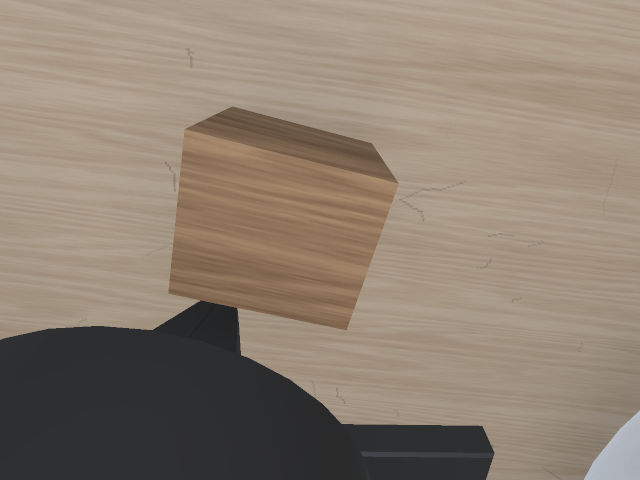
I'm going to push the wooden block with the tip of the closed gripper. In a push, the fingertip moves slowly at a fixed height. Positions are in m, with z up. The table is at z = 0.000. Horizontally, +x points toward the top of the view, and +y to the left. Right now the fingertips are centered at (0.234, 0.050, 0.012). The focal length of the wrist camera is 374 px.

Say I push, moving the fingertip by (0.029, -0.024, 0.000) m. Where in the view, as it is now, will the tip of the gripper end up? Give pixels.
(305, 219)

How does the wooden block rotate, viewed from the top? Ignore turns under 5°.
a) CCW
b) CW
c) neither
a
